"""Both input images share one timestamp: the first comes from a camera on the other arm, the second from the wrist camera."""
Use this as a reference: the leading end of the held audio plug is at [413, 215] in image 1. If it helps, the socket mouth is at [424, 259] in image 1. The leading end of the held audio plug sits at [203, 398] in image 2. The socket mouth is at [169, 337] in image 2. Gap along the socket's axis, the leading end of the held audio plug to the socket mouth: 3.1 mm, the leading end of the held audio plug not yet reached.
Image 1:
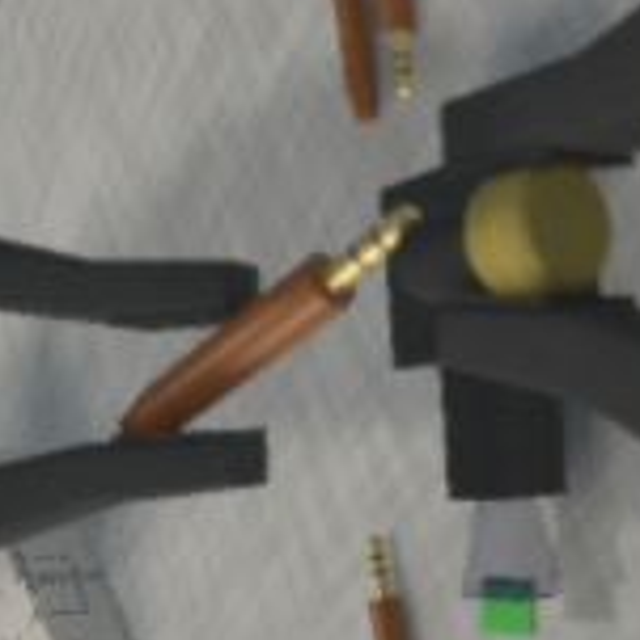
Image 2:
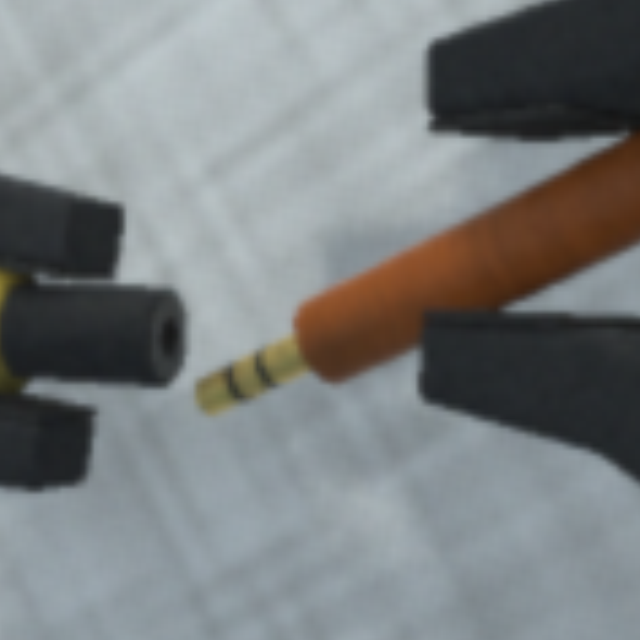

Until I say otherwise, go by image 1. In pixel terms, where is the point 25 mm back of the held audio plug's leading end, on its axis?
[271, 326]
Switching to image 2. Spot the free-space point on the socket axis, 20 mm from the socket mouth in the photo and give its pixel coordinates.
[384, 348]
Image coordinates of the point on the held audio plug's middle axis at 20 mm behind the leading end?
[378, 315]
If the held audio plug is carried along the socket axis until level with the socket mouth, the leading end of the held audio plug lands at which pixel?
[172, 396]
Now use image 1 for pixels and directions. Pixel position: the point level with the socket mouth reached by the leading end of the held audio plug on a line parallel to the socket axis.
[429, 211]
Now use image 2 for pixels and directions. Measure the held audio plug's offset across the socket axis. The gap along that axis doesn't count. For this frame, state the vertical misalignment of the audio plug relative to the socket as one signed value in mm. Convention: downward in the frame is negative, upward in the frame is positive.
-5.1 mm
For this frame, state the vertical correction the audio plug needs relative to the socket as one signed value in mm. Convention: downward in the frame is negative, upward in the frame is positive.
+5.1 mm
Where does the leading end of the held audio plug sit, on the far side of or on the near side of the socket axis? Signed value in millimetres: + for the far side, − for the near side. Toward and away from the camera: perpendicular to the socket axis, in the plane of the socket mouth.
1.3
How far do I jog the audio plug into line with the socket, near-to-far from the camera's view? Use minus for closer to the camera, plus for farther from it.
-1.3 mm
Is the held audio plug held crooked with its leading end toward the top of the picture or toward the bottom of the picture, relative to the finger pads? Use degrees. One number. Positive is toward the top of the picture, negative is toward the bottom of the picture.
-23
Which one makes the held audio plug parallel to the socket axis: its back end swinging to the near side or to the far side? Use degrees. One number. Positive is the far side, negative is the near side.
17
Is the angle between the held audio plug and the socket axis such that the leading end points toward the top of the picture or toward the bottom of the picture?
Down
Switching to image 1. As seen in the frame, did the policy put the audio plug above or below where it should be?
Above
